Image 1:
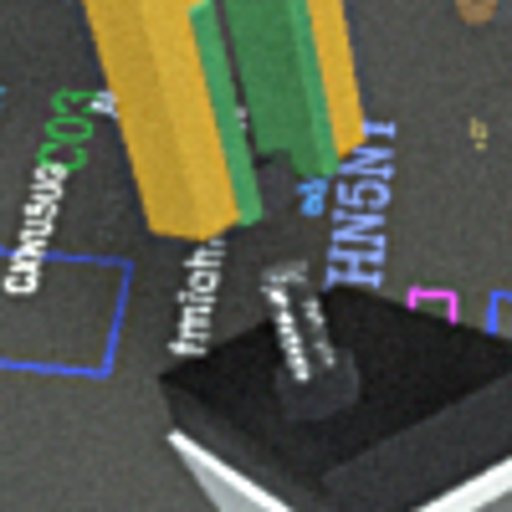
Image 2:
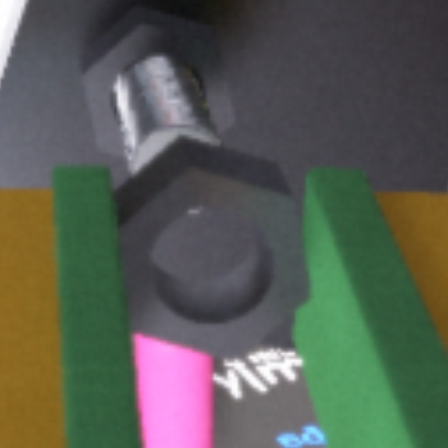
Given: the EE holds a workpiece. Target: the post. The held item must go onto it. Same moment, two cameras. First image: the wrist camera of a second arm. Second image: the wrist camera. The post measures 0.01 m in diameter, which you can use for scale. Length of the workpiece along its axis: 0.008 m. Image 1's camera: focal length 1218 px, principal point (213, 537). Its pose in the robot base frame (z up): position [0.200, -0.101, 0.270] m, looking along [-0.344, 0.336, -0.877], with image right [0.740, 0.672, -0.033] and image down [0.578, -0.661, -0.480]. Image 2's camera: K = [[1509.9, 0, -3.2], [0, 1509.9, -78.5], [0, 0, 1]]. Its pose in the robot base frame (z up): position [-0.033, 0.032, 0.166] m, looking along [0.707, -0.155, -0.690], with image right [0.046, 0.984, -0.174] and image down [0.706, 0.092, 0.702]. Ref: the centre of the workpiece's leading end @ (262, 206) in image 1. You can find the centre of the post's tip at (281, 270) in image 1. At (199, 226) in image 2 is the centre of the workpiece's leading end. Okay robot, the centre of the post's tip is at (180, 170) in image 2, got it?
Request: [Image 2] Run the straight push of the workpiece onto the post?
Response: Yes. It's lined up and straight, so guide it straight on.
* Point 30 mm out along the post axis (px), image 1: (236, 128)
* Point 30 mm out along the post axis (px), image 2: (220, 307)
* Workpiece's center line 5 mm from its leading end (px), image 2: (206, 249)
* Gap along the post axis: 0.0138 m
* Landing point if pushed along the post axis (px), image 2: (183, 171)
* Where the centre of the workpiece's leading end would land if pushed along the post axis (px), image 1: (282, 270)
